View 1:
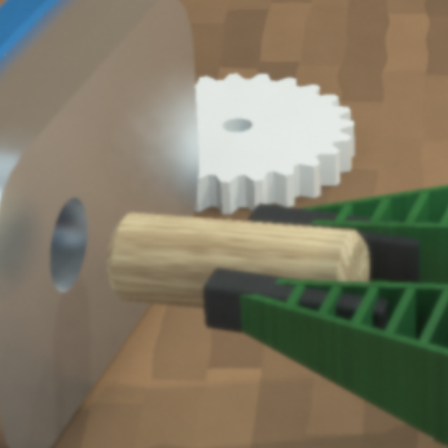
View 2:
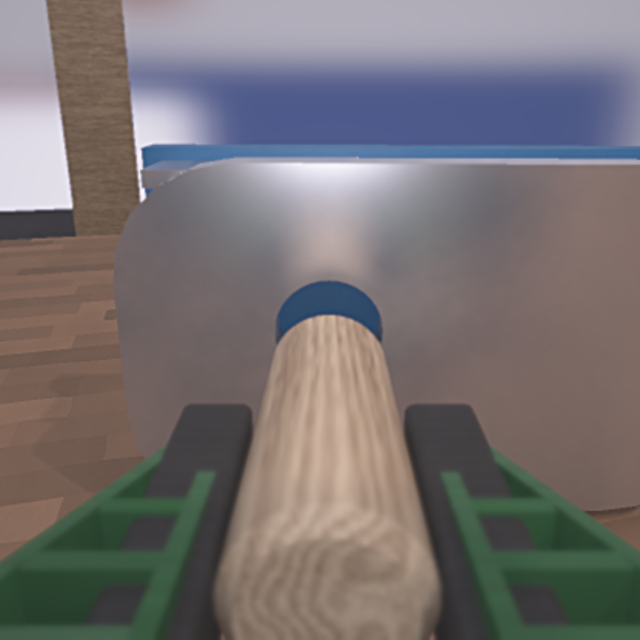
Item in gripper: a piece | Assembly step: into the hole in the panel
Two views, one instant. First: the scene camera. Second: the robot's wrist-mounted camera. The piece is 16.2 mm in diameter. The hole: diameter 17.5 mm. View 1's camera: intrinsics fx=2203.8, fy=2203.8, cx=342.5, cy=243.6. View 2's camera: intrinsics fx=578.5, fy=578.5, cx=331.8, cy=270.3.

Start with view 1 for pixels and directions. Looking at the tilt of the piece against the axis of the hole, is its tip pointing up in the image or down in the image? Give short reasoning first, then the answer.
Tip at (121, 256)
30 mm back along its center line: (277, 269)
If it were straight, that would be at (278, 279)
The difference has a component of 9.2 px up in the image
At about 5.62 px/mm, that's 9.2 / 5.62 = 1.6 mm
Its rear end leans asin(1.6 / 30) = 3° that way, so its tip points down in the image
Answer: down
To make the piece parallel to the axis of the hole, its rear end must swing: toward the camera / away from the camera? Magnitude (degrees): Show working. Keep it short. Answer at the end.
If it were straight, the piece would be seen about 70° from end-on
It's seen about 68° from end-on
Its rear end leans 70 - 68 = 2° toward the camera, so its tip points away from the camera
Answer: away, 2°
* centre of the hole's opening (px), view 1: (69, 244)
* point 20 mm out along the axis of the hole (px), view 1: (171, 259)
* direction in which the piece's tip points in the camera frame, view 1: [-0.95, -0.08, 0.29]
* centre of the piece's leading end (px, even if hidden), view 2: (329, 365)
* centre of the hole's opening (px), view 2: (328, 331)
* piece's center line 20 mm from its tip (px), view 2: (328, 435)
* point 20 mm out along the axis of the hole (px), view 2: (328, 393)
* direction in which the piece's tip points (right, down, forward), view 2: [0.00, -0.23, 0.97]
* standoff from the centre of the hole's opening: 10.2 mm
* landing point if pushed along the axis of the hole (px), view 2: (329, 336)
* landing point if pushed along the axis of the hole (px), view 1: (69, 248)
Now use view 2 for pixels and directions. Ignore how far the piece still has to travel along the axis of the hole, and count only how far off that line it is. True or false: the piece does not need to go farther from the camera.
True
